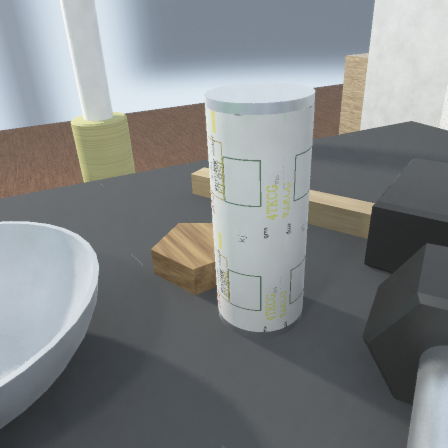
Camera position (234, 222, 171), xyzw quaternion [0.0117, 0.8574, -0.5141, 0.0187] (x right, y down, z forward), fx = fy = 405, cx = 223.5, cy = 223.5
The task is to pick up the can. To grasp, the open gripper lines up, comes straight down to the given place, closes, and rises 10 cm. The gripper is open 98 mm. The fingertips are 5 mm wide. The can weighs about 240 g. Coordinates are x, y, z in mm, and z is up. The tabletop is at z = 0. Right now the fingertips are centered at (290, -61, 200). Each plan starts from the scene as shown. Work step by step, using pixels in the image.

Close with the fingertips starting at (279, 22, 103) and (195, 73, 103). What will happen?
Open fingertips: (143, 160) and (328, 193)
Their height above the table: 103 mm
Way in: clear.
Between the pads: nothing. They close 4 mm to the side of it.
Answer: The fingers miss it, and close on air.

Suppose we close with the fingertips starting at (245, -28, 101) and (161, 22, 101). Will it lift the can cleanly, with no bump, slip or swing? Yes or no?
Open fingertips: (211, 134) and (371, 154)
Their height above the table: 101 mm
Way in: clear.
The fingers overlap it by 33 mm from their tips.
They meet a corner or a slope.
That's too steep for friction to hold.
Answer: No

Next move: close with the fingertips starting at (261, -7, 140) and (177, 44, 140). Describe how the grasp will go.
Open fingertips: (177, 74) and (362, 82)
Their height above the table: 140 mm
Way in: clear.
Between the pads: nothing. They close 6 mm short of it.
Answer: The fingers miss it, and close on air.
